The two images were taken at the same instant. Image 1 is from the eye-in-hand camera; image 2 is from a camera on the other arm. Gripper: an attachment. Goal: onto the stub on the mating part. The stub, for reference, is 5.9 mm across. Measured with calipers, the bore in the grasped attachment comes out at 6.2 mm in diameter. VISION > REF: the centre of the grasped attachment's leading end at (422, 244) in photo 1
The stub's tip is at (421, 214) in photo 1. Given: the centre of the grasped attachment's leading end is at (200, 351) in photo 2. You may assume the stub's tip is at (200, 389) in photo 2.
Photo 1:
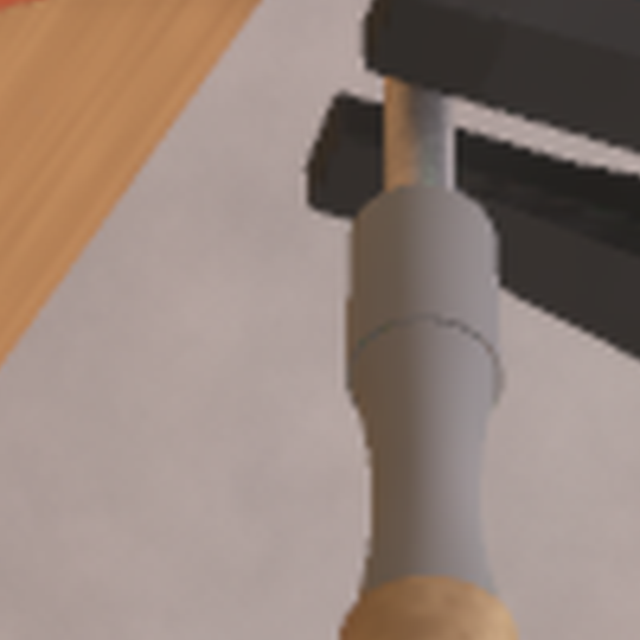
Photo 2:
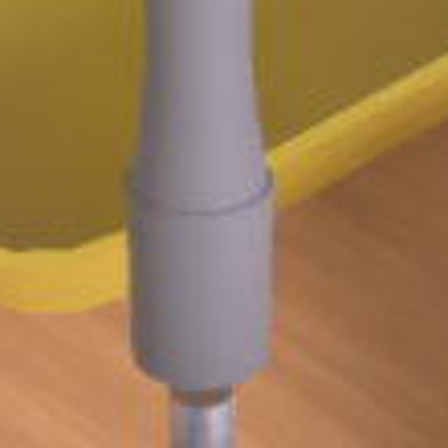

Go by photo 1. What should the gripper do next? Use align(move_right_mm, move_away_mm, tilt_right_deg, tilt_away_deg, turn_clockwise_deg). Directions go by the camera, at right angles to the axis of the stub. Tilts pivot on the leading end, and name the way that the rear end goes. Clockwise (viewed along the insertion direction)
align(-0.1, 0.0, 0, 0, 0)
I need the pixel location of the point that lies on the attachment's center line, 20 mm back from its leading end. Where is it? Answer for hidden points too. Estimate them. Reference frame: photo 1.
(424, 401)
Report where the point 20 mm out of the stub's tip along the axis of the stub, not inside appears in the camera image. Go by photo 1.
(423, 367)
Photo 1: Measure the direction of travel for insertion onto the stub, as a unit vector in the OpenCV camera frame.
[-0.03, -0.76, 0.65]
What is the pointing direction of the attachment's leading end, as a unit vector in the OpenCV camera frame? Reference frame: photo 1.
[-0.03, -0.76, 0.65]
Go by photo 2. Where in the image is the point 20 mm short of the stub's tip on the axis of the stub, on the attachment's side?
(198, 193)
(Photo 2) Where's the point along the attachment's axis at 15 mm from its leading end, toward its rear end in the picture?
(198, 203)
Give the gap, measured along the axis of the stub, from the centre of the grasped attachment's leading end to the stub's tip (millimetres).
4.1
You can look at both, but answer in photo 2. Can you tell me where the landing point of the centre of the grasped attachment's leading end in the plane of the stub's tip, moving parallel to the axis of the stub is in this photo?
(200, 389)
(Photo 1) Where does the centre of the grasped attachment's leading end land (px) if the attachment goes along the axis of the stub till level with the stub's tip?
(421, 214)
